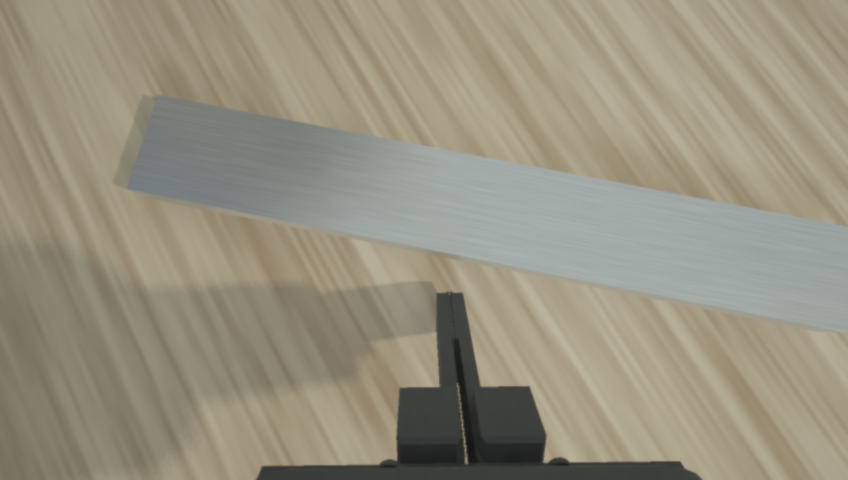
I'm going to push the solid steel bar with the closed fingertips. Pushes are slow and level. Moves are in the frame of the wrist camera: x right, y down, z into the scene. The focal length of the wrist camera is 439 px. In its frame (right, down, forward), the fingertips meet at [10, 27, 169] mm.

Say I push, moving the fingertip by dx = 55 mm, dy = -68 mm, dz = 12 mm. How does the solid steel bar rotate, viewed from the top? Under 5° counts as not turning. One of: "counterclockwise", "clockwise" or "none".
counterclockwise
